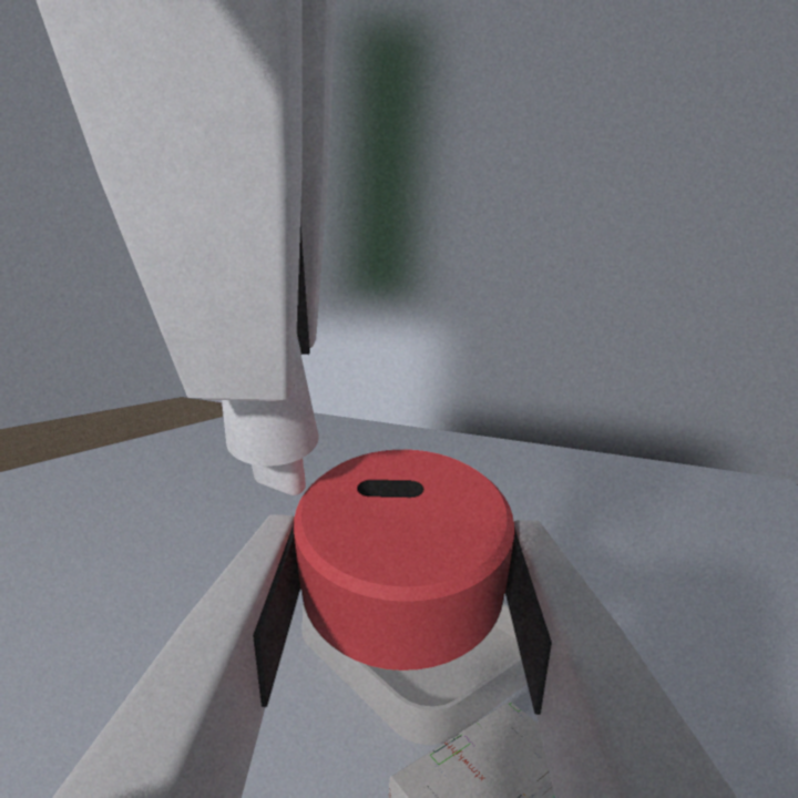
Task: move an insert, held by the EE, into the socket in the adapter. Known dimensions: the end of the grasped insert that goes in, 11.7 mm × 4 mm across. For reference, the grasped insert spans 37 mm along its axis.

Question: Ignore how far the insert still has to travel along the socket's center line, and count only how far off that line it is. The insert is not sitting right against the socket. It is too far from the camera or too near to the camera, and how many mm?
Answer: Too far from the camera, by 4 mm.

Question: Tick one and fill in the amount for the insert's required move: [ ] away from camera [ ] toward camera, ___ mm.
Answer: Toward camera, 4 mm

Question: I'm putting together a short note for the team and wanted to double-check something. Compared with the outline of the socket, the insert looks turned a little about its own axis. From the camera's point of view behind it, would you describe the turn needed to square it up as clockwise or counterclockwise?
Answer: Counterclockwise

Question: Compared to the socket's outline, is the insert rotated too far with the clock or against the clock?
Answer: with

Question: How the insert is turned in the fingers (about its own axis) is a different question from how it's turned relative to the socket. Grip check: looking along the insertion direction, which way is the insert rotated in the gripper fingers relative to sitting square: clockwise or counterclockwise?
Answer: Clockwise

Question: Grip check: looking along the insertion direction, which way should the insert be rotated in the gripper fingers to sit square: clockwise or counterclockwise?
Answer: Counterclockwise

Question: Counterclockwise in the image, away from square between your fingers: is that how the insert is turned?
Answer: No

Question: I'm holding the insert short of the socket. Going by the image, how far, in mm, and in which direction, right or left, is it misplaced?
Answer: 21 mm, left

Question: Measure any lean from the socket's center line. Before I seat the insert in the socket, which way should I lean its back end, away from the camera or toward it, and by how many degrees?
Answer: Away from the camera, by 4 degrees.

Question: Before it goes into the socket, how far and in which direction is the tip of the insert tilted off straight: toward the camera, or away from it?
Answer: 4° away from the camera
